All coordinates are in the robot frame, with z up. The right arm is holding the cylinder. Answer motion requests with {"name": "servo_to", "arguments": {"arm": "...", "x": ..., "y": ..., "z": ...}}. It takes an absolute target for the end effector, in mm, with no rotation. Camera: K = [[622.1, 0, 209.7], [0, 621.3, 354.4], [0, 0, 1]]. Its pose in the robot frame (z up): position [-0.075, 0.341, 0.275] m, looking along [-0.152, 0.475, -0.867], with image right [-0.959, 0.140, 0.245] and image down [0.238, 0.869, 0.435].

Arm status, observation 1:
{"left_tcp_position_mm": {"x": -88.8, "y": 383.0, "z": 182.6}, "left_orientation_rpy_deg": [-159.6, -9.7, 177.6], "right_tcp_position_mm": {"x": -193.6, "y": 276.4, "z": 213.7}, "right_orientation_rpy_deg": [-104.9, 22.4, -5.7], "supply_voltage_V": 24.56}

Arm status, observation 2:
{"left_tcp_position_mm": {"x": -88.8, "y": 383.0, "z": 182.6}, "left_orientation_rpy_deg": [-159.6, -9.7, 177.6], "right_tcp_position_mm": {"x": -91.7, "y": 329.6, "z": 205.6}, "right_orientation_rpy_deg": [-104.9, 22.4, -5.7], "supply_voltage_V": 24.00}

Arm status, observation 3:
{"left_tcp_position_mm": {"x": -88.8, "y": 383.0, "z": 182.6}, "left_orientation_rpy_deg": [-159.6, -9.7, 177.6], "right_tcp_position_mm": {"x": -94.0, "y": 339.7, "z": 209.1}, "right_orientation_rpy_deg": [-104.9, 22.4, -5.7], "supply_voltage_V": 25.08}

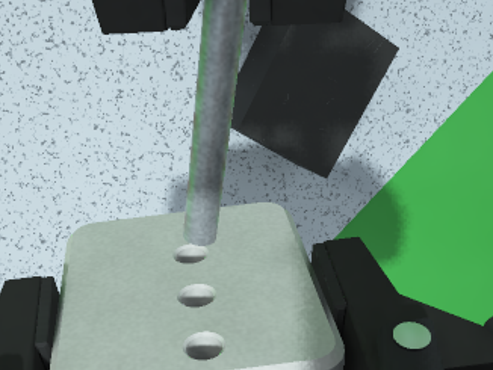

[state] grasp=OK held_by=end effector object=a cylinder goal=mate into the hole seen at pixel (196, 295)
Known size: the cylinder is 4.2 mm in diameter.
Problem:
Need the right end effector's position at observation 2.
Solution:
{"x": -91.7, "y": 329.6, "z": 205.6}
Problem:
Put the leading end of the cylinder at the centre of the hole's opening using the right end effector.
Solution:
{"name": "servo_to", "arguments": {"arm": "right", "x": -93.6, "y": 350.6, "z": 201.7}}
